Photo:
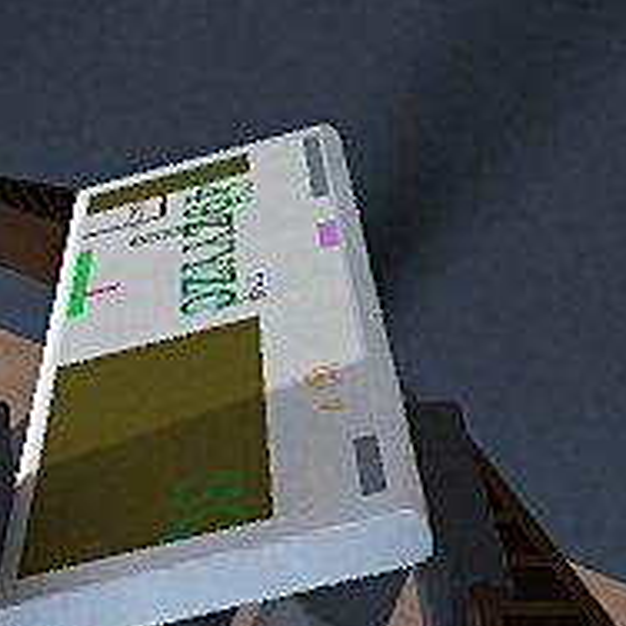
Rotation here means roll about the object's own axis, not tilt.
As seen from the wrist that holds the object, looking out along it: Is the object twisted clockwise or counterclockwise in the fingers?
Counterclockwise
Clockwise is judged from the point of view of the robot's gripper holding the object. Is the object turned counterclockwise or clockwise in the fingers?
Counterclockwise
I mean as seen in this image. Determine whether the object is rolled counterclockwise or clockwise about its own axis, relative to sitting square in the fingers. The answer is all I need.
Counterclockwise
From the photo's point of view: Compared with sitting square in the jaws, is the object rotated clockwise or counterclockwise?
Counterclockwise
